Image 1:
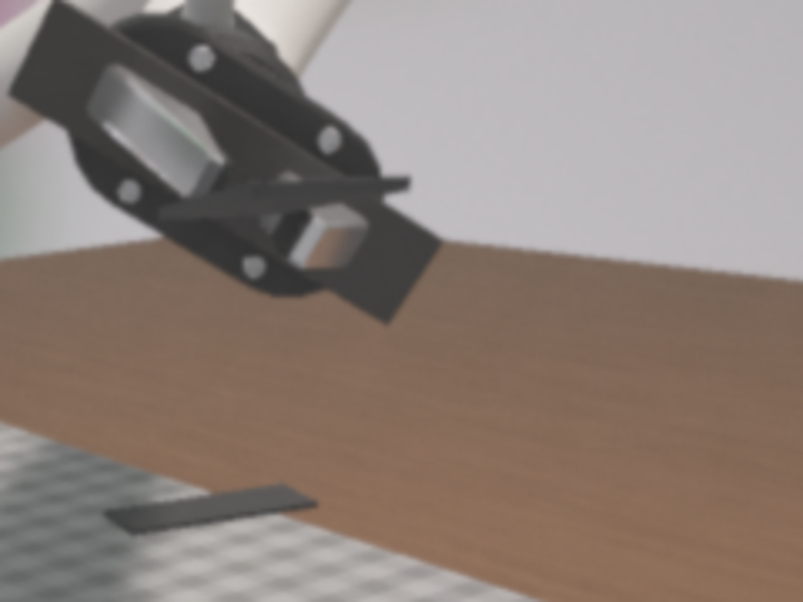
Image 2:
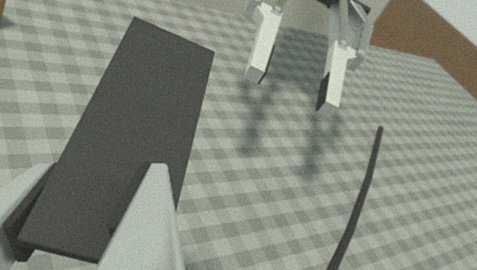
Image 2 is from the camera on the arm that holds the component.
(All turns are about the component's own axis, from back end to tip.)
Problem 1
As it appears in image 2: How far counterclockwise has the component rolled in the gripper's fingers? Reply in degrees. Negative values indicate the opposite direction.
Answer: -31
